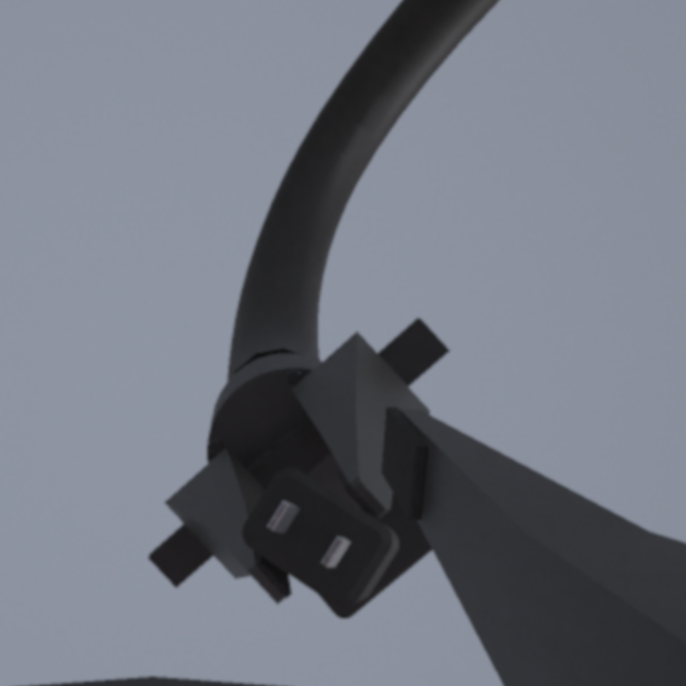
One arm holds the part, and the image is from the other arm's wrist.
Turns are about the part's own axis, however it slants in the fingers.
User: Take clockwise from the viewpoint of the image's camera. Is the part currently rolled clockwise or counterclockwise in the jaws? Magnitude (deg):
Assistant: counterclockwise, 17°
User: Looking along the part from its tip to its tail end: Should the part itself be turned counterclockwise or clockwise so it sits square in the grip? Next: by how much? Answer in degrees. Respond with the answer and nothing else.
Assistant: clockwise, 17°
